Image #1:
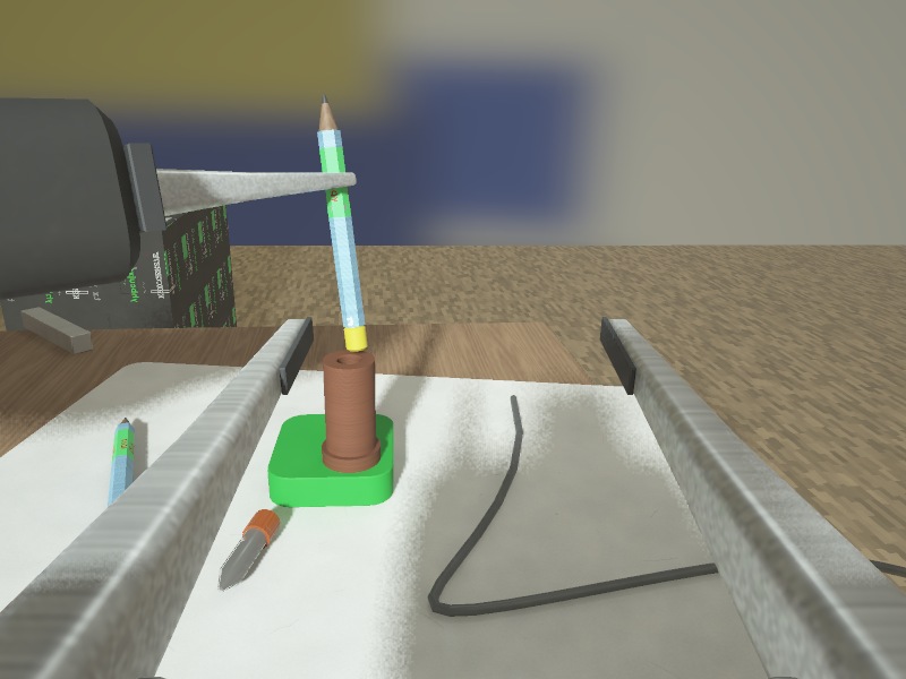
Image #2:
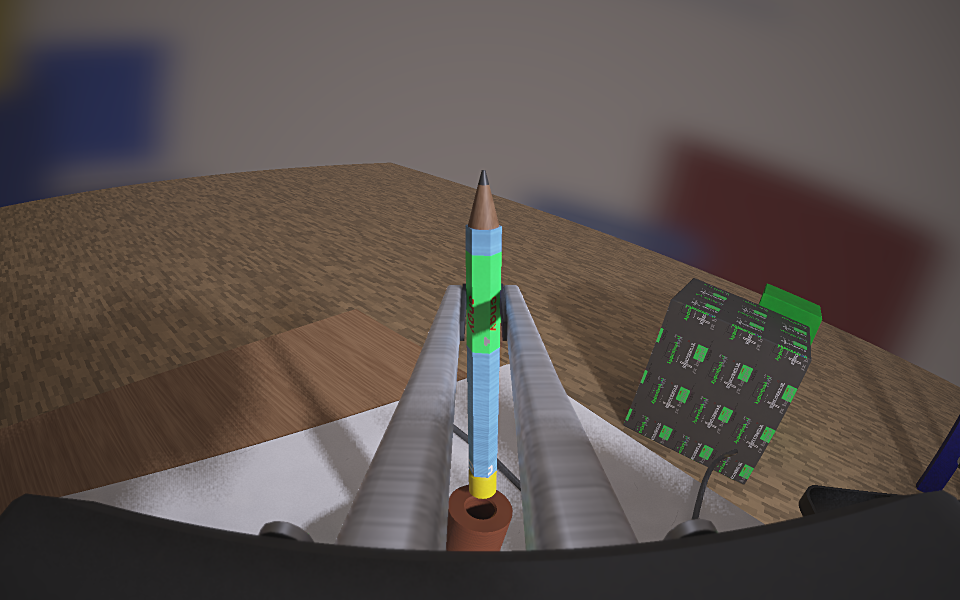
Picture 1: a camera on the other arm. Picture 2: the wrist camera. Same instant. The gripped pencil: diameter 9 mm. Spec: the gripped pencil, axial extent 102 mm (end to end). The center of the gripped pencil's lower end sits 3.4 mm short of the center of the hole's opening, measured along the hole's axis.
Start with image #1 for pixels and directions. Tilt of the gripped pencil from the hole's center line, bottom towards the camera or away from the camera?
towards
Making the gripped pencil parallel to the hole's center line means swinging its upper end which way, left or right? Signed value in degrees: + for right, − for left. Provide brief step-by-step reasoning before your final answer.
Bottom at [357, 349]
50 mm back along its center line: [341, 229]
If it were straight, that would be at [354, 231]
The difference has a component of 13.1 px left
At about 2.53 px/mm, that's 13.1 / 2.53 = 5.2 mm
Its upper end leans asin(5.2 / 50) = 6° that way, so its bottom points right
Answer: +6
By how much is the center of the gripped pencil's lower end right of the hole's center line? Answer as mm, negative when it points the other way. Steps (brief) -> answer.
Bottom at [357, 349], hole at [349, 359]
Gap along the axis ≈ 3.4 mm
Pushed straight in, it lands at [357, 356]
Its miss has a component of 8.7 px right
Scale that way ≈ 2.4 px/mm
Offset = 8.7 / 2.4 = 3.6 mm
Answer: +3.6
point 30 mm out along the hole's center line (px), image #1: [347, 290]
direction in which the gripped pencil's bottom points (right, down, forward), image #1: [0.10, 0.97, 0.22]
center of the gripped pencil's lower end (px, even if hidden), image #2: [482, 491]
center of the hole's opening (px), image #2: [480, 507]
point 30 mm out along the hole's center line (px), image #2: [499, 439]
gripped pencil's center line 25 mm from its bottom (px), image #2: [482, 433]
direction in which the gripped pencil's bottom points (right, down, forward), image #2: [0.00, 0.92, 0.40]
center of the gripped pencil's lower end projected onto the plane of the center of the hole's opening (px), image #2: [480, 497]
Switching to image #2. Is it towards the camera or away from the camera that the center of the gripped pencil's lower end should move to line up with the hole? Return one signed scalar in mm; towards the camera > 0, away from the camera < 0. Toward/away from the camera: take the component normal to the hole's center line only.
+4.3
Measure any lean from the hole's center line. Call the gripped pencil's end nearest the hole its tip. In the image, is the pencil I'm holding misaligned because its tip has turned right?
Yes
